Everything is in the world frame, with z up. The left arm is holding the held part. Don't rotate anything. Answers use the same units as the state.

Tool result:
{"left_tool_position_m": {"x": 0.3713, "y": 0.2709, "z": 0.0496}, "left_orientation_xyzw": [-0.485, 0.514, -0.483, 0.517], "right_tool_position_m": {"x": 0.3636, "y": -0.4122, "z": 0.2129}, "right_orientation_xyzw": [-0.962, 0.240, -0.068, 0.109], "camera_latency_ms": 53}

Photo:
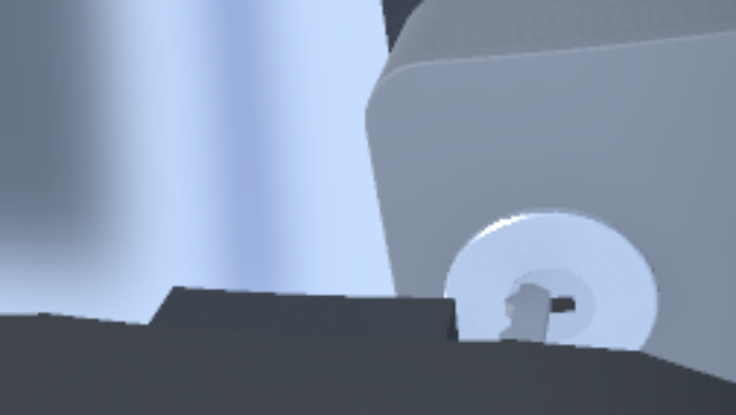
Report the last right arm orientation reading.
[-0.962, 0.240, -0.068, 0.109]
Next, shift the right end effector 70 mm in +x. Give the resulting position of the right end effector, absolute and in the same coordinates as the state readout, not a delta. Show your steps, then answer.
Now at {"x": 0.3636, "y": -0.4122, "z": 0.2129}
Move by {"x": 0.0700, "y": 0.0000, "z": 0.0000}
x: 0.3636 + 0.0700 = 0.4336
y: -0.4122 + 0.0000 = -0.4122
z: 0.2129 + 0.0000 = 0.2129
Final answer: {"x": 0.4336, "y": -0.4122, "z": 0.2129}
